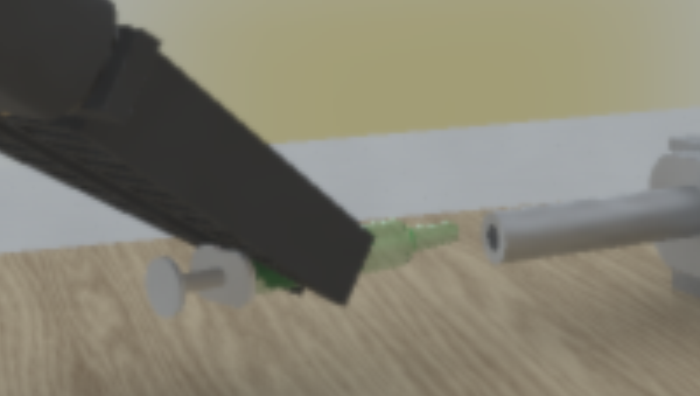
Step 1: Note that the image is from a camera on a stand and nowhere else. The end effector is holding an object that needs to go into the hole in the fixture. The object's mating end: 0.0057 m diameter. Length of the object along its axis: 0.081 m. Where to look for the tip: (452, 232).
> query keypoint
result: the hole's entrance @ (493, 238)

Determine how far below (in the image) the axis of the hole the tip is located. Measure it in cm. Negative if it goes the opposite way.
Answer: -0.26
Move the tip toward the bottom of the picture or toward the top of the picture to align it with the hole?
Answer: Down
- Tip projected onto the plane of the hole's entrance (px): (495, 226)
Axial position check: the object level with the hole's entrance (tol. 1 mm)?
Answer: No
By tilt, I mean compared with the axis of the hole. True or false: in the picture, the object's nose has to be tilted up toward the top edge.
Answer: False
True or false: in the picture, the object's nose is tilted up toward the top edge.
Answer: True
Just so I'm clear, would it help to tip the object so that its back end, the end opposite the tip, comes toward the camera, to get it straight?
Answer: No
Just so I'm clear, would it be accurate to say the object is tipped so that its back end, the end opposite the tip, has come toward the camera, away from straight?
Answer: Yes
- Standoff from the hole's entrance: 1.10 cm
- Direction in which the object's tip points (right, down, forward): [0.81, -0.16, 0.56]
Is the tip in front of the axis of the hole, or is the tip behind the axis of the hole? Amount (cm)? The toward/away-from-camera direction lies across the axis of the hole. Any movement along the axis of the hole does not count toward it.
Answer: In front, 0.23 cm
